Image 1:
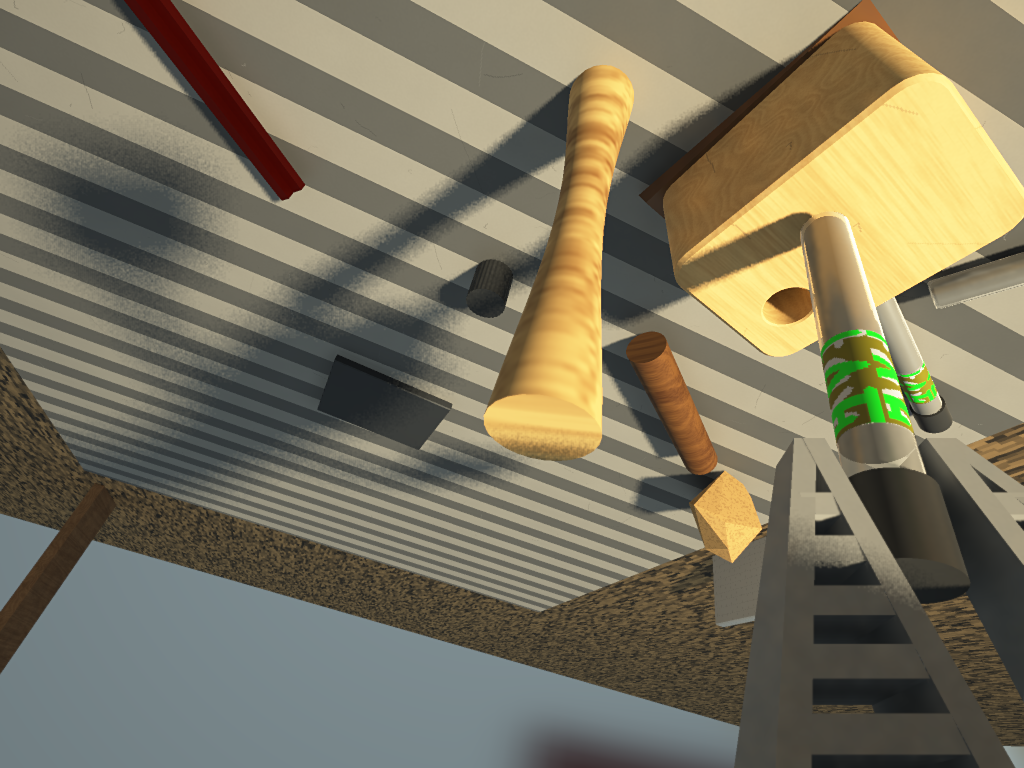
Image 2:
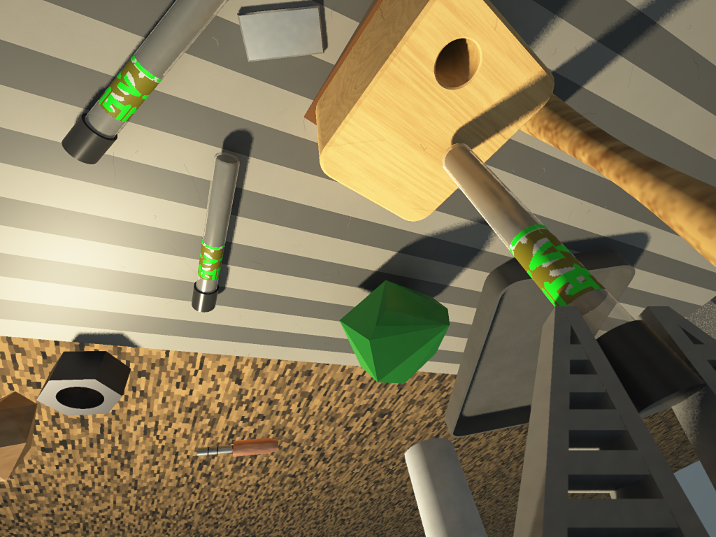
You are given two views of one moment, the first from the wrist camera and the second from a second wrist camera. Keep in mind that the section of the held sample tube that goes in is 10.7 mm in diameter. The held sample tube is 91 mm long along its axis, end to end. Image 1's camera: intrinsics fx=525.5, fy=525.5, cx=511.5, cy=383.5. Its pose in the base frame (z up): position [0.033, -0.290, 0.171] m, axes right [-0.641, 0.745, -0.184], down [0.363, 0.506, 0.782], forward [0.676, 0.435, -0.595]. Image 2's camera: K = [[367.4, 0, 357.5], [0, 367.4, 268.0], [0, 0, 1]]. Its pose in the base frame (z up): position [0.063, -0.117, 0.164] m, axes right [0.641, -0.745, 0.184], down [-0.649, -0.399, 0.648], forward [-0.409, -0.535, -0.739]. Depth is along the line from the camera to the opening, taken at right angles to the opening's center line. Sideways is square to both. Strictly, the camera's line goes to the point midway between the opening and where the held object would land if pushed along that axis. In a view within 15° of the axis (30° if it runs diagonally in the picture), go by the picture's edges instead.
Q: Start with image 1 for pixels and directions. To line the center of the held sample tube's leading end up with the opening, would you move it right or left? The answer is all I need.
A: left

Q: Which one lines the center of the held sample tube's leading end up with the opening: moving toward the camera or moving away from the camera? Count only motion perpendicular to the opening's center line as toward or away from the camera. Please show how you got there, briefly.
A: Image 1: tip at [823, 229], opening at [788, 307]
Image 2: tip at [454, 156], opening at [458, 64]
Let g be the gap along the axis, d the offset away from image 1's camera, and s the offset to the right in image 1
s ≈ 14.8 mm
In image 1 it looks -15.2 mm out along the axis: 0.67 g + 0.74 d - 0.05 s = -15.2
In image 2 it looks 20.8 mm out along the axis: 0.45 g - 0.88 d - 0.16 s = 20.8
Solving: g = 4.8 mm, d = -23.9 mm
=> away

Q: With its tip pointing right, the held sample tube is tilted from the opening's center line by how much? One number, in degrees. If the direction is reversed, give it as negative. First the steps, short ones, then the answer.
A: Tip at [823, 229]
50 mm back along its center line: [857, 369]
If it were straight, that would be at [903, 374]
The difference has a component of 40.5 px left
At about 6.55 px/mm, that's 40.5 / 6.55 = 6.2 mm
Its tail end leans asin(6.2 / 50) = 7° that way, so its tip points right
=> +7
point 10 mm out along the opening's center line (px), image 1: [797, 330]
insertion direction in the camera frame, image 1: [0.11, -0.73, 0.68]
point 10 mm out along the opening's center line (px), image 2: [468, 76]
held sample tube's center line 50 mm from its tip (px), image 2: [539, 252]
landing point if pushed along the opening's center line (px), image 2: [450, 149]
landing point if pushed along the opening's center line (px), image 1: [818, 219]
